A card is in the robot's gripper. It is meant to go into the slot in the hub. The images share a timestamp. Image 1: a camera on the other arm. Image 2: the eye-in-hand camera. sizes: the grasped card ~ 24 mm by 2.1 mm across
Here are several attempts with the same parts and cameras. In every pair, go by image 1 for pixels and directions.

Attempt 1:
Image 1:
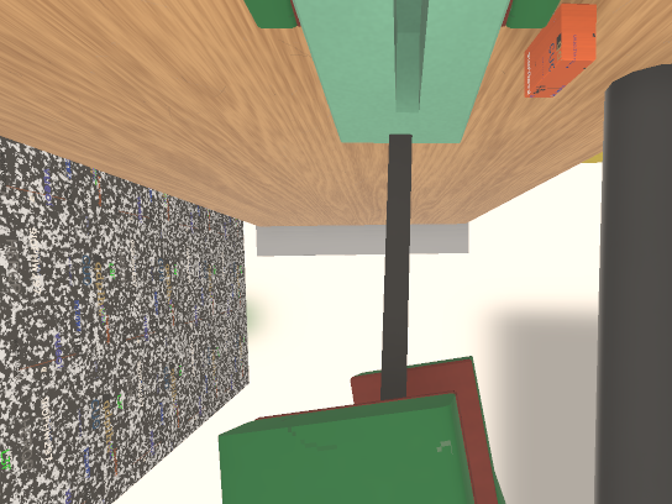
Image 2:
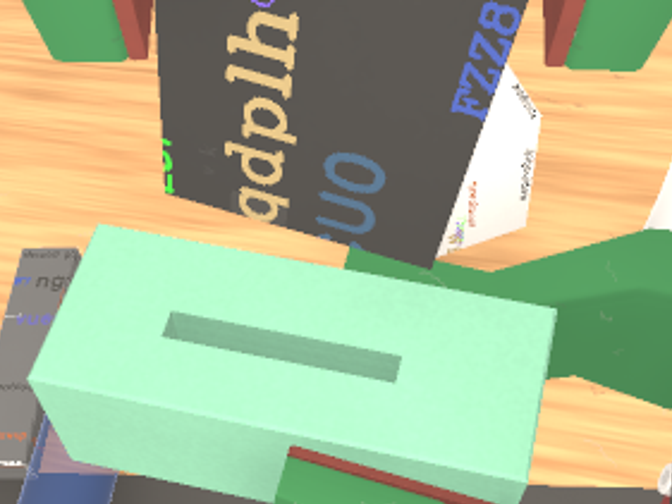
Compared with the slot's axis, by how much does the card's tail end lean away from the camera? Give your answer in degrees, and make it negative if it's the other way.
-8

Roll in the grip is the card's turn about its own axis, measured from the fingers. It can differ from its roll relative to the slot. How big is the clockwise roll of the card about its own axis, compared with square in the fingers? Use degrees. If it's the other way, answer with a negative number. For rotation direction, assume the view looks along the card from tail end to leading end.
+12

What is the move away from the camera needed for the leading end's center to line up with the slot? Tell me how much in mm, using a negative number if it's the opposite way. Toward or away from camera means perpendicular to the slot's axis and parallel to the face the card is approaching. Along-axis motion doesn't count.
+2.5

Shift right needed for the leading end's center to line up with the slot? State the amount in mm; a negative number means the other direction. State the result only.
+0.8

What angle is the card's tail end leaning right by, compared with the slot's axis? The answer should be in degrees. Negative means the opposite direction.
-1
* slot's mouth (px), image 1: (408, 64)
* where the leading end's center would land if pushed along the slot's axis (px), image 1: (402, 52)
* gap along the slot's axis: 16.5 mm

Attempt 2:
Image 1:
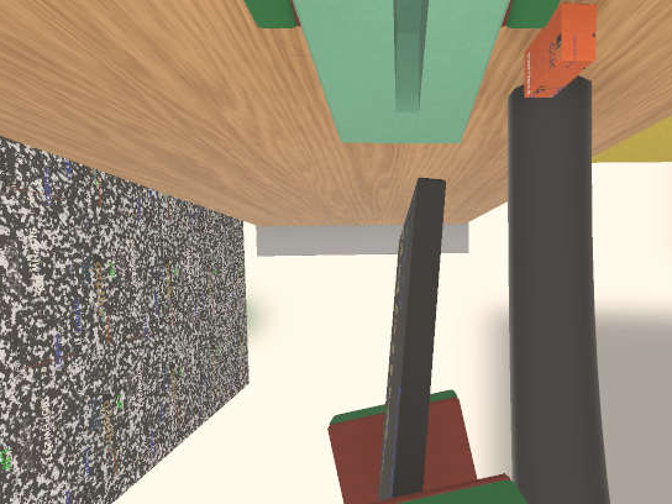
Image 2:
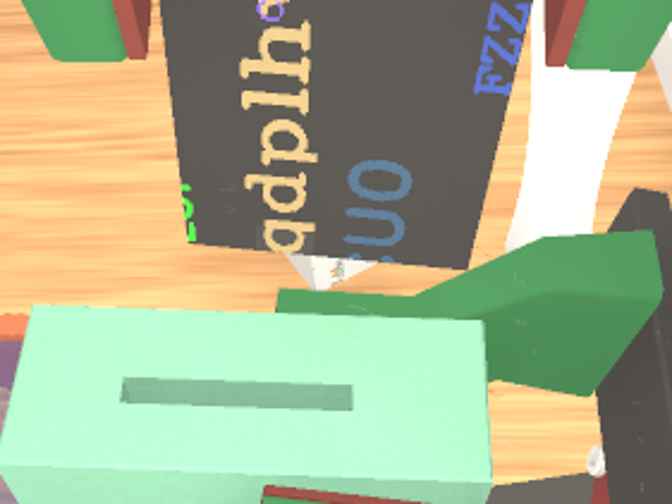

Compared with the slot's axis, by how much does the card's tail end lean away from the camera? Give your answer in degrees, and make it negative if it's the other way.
-1

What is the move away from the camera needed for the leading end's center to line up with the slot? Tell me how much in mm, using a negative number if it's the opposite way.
+9.6

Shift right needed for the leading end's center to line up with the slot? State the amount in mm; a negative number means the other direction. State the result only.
-1.0

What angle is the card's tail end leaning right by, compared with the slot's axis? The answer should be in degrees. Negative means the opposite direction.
-4
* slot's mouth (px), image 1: (408, 64)
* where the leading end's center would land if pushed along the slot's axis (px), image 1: (418, 10)
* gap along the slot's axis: 21.6 mm

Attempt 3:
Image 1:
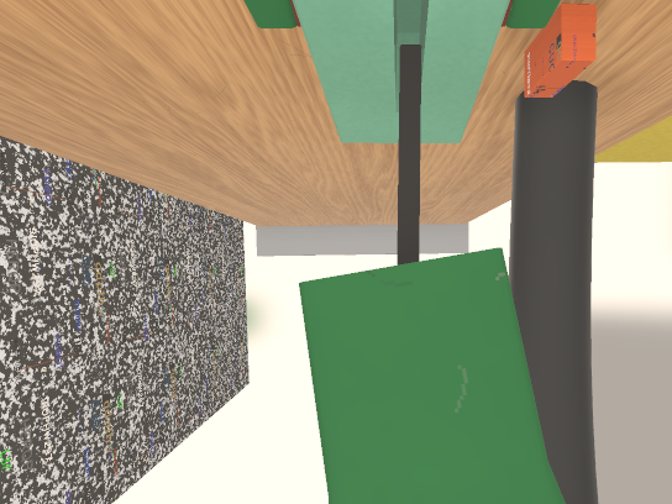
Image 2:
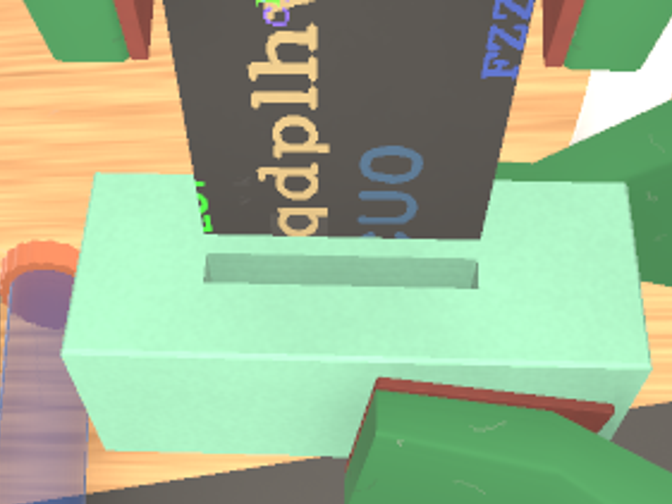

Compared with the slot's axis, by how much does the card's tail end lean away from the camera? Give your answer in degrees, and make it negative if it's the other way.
0

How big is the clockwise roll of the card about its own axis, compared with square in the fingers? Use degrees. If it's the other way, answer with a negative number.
0

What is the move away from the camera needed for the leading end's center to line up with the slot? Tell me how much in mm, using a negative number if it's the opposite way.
0.0

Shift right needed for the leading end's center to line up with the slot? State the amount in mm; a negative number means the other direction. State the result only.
0.0

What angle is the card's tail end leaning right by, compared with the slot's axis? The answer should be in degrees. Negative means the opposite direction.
0
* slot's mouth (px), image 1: (408, 64)
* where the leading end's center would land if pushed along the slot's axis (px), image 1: (408, 64)
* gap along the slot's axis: 5.0 mm

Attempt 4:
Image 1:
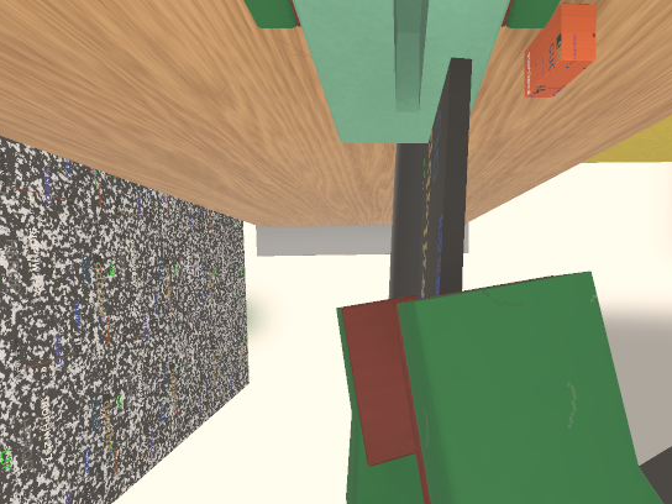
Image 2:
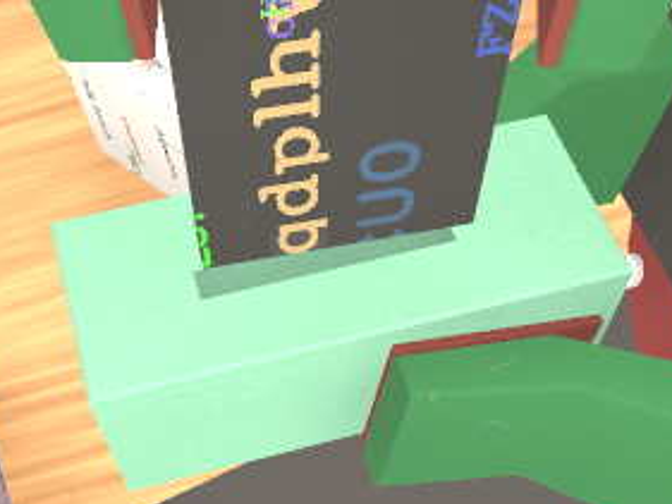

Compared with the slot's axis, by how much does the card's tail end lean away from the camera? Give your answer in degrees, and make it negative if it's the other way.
-2

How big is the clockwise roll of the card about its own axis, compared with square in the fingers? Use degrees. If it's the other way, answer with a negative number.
-15

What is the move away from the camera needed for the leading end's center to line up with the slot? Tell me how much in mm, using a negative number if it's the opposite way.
-0.4

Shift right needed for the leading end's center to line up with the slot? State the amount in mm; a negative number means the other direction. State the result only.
-4.4

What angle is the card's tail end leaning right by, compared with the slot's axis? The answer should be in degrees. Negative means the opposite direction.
-2
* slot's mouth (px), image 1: (408, 64)
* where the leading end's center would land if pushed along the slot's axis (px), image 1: (443, 65)
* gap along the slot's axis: 6.6 mm
